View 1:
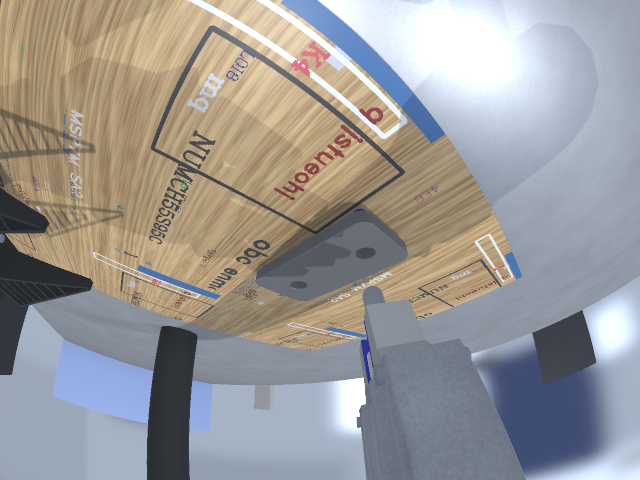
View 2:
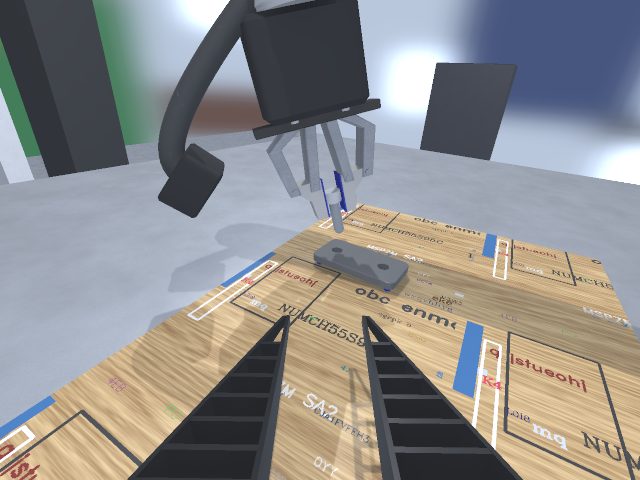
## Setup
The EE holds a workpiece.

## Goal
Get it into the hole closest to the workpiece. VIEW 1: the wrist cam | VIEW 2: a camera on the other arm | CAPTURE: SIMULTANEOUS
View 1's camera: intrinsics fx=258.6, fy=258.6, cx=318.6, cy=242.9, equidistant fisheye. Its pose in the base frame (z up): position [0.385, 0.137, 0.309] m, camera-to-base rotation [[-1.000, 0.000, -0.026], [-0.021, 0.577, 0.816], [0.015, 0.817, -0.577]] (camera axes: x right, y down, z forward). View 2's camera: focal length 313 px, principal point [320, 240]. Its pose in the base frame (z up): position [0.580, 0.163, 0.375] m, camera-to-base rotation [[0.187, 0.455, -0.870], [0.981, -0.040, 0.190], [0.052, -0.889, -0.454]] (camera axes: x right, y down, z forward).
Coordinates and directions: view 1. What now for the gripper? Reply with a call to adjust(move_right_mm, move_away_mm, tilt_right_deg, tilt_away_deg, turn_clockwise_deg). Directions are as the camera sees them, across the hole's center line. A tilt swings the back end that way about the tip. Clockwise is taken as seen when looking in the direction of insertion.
adjust(-0.5, -1.3, -6, 14, 0)
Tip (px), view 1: [370, 288]
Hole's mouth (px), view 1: [365, 253]
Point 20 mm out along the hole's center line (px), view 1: [370, 298]
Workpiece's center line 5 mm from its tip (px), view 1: [373, 298]
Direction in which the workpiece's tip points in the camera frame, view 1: [-0.06, -0.64, 0.76]
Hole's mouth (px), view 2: [337, 249]
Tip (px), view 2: [339, 232]
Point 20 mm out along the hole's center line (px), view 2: [339, 227]
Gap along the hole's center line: 1.52 cm
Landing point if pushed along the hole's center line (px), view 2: [338, 249]
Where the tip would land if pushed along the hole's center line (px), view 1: [366, 255]
